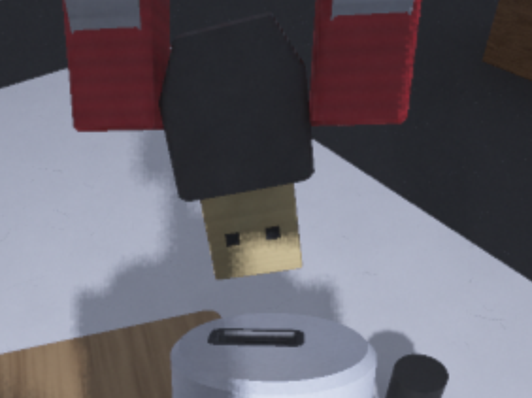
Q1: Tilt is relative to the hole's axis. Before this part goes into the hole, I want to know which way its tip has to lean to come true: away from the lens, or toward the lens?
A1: Toward the lens
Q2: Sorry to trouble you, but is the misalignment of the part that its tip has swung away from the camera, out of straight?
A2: Yes
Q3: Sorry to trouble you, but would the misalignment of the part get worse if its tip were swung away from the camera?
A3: Yes
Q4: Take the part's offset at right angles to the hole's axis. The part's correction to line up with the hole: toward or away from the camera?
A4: Away
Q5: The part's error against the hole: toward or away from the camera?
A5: Toward
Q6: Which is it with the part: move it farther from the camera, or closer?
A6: Move it farther from the camera, 5.5 mm.
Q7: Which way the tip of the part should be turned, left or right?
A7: It should be turned to the left.
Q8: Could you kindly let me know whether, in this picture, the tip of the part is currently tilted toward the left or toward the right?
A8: The tip is tilted toward the right.
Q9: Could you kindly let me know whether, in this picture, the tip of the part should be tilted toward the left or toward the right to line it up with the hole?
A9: The tip should be tilted toward the left.
